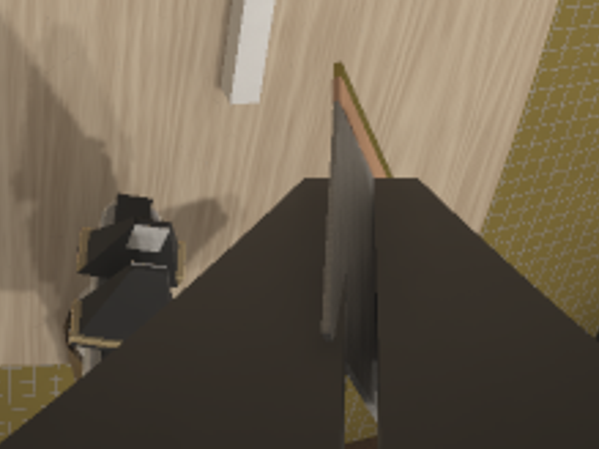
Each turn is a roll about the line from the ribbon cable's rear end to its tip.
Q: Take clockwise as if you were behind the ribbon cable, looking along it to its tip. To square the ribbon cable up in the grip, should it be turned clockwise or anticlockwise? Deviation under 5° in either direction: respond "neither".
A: clockwise
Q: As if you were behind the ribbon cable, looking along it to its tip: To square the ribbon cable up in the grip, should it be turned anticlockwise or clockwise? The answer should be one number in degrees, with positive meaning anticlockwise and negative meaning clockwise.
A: -20
